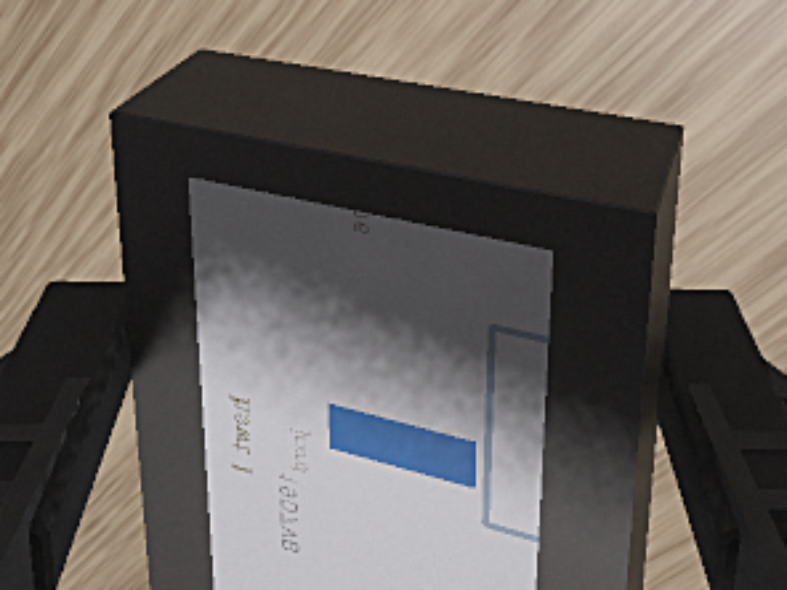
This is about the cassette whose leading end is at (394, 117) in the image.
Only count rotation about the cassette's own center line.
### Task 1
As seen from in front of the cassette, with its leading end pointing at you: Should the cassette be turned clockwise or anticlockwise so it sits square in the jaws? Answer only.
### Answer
Anticlockwise
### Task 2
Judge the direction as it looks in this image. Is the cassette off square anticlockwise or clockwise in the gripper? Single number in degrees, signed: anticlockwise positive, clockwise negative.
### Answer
-21
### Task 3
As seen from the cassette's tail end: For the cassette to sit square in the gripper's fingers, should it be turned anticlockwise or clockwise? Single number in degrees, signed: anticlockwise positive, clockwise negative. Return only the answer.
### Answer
-21
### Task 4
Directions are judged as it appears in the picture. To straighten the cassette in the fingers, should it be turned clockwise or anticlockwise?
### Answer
Anticlockwise
